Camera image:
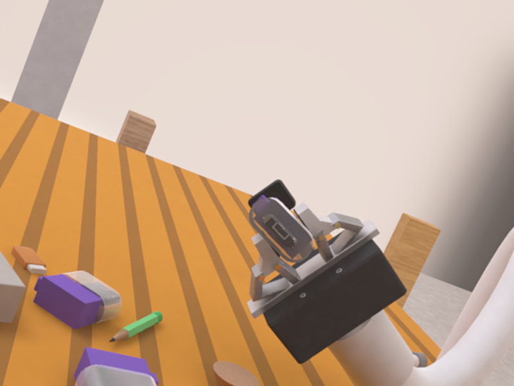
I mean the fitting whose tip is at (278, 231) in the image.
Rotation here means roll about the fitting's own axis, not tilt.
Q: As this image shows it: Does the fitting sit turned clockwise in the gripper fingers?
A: No

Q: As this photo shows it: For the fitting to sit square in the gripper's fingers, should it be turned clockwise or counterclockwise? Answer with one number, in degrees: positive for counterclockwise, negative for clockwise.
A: -10

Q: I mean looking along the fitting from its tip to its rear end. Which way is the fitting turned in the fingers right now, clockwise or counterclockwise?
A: Counterclockwise
